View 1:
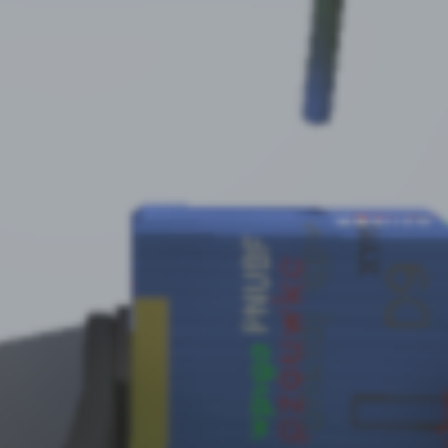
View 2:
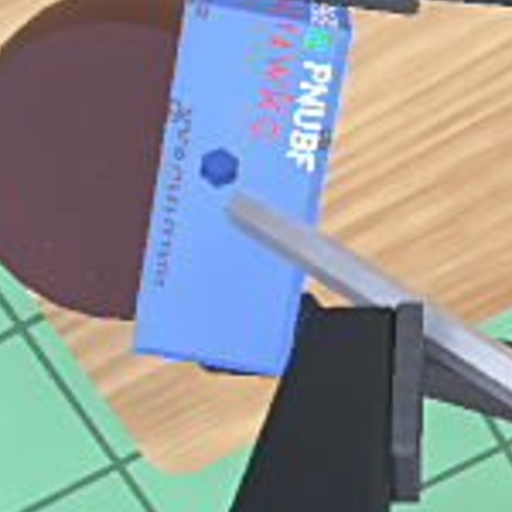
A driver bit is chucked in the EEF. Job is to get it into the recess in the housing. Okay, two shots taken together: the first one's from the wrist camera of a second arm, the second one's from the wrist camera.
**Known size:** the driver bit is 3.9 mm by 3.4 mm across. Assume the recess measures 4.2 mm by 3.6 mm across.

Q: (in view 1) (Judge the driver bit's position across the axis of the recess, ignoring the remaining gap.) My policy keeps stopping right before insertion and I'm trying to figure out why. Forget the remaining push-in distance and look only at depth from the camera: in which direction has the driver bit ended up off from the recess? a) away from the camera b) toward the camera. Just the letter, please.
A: b
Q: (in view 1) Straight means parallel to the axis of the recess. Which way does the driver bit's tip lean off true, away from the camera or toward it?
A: Away
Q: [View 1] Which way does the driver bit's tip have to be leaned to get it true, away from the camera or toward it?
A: Toward
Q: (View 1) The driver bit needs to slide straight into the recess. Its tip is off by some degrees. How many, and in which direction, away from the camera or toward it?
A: 34 degrees, away from the camera.
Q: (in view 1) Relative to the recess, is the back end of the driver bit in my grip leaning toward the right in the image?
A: Yes
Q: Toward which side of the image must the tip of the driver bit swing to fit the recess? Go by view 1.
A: Right
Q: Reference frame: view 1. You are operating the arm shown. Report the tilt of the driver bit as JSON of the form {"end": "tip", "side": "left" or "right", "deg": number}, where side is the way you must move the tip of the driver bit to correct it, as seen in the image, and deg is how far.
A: {"end": "tip", "side": "right", "deg": 4}
